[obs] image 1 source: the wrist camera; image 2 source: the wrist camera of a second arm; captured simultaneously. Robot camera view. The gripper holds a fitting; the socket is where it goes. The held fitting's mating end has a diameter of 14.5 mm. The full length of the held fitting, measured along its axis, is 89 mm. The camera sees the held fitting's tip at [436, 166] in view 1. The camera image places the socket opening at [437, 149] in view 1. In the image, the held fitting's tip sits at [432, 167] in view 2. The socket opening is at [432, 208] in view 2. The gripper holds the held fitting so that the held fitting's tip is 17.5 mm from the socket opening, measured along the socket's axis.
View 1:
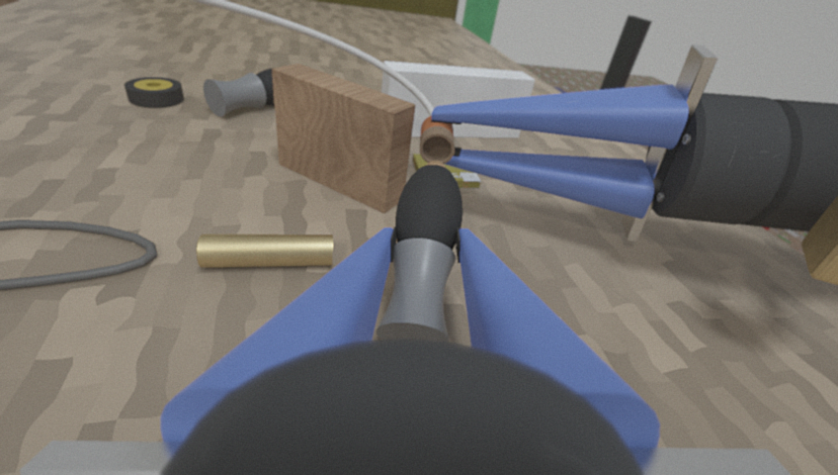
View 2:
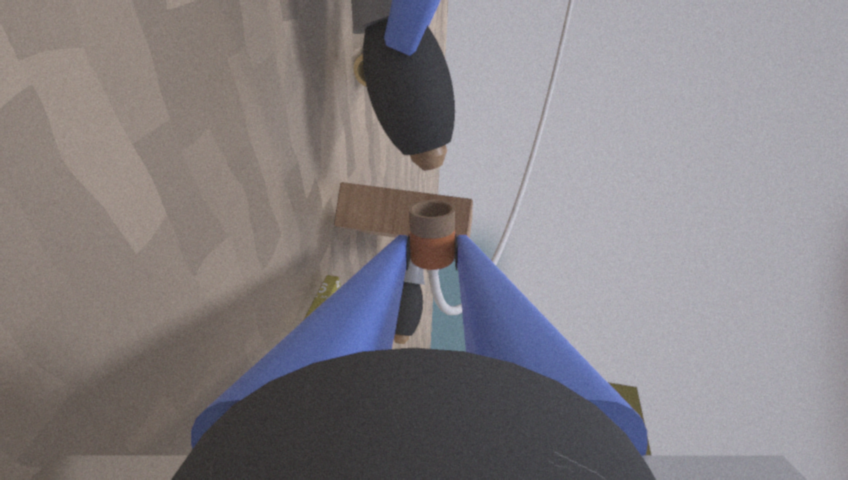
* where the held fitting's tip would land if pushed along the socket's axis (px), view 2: [433, 208]
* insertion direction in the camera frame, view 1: [0.01, -0.64, 0.77]
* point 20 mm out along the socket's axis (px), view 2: [431, 161]
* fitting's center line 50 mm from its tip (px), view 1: [424, 250]
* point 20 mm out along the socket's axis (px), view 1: [436, 169]
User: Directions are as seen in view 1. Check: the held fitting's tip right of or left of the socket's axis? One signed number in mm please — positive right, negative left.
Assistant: -0.4
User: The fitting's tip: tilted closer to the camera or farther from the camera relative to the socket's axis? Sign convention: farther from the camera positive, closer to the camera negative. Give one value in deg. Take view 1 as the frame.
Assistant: -15
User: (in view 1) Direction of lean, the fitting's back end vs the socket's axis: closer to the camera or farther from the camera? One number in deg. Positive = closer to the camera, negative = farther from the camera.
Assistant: -15
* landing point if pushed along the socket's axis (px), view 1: [436, 149]
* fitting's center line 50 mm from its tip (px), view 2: [394, 31]
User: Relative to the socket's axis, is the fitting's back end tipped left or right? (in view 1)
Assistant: left
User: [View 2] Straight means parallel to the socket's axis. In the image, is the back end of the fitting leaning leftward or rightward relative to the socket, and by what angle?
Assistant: Leftward, 15°
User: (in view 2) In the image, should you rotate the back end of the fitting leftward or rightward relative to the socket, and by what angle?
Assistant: Rightward, 15°
